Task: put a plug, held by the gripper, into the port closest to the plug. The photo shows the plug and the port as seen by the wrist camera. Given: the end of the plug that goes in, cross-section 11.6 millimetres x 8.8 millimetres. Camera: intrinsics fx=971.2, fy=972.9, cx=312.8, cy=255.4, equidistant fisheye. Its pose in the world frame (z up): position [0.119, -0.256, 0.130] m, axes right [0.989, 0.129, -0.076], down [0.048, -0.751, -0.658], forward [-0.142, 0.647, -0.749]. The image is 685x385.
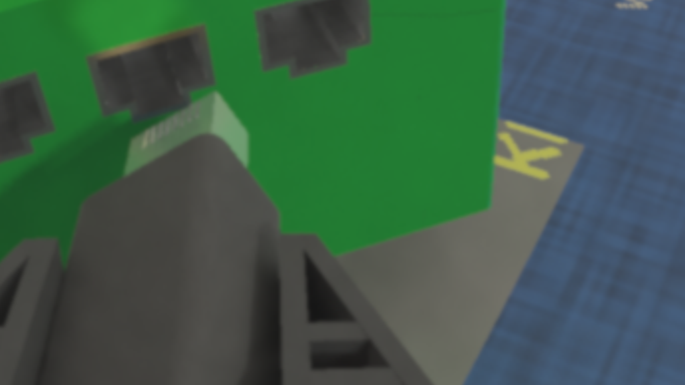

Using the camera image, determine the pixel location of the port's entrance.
[152, 70]

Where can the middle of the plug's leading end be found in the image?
[189, 135]

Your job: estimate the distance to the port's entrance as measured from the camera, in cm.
11.5 cm

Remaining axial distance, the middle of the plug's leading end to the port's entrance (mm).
8.5 mm

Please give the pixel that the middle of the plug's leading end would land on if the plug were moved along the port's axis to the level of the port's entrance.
[174, 92]

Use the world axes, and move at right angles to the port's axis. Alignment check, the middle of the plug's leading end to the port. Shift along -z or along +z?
+z

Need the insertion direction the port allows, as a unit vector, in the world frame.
[-0.44, 0.90, 0.00]

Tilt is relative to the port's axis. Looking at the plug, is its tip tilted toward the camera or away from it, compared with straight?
away

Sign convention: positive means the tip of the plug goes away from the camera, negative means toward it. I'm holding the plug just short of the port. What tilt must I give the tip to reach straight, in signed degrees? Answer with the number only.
-13

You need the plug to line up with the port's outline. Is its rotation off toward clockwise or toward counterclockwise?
It's off toward counterclockwise.

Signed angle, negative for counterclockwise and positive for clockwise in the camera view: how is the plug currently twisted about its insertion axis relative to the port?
-24°

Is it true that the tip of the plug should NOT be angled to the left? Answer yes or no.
no

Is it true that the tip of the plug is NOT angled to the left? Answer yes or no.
yes

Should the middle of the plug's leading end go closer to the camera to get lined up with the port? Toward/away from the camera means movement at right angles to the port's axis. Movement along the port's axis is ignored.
yes

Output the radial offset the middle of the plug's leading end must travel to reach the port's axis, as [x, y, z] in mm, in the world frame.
[-1.7, -0.8, 4.0]

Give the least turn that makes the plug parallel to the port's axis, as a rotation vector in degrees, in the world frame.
[10, 5, 15]

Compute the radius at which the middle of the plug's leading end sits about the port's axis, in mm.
4.5
